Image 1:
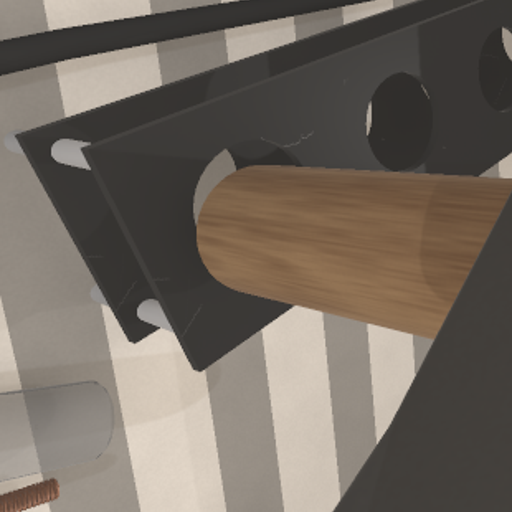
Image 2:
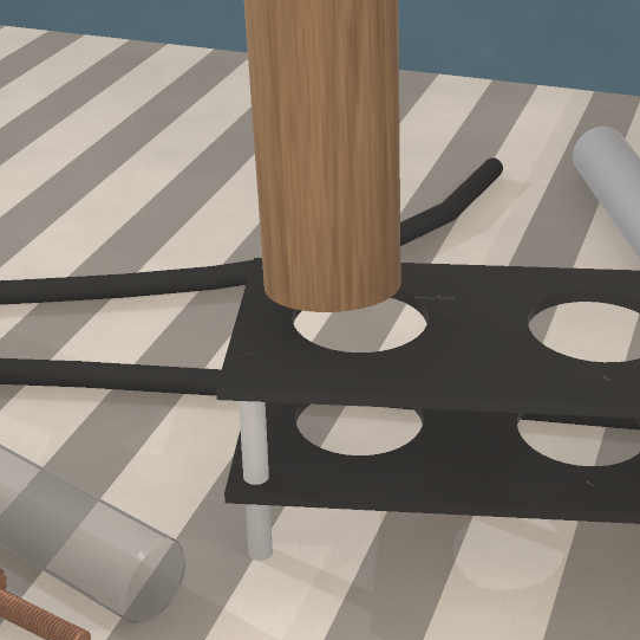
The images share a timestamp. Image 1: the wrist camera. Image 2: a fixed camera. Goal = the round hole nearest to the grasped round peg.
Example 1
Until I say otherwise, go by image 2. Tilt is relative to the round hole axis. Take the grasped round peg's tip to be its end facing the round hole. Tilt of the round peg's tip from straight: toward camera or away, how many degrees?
Toward, 6°

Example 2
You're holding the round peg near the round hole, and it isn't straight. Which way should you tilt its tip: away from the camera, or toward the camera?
away

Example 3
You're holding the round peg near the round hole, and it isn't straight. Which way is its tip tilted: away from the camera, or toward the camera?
toward

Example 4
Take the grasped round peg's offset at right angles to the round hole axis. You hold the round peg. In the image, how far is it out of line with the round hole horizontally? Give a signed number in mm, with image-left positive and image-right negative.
+5 mm

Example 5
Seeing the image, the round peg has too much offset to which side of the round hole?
The left

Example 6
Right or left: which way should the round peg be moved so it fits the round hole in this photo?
right

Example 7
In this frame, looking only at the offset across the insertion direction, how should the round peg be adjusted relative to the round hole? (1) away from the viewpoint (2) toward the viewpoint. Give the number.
1

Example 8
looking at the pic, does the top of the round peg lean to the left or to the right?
left

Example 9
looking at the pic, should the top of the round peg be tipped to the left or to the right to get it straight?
right
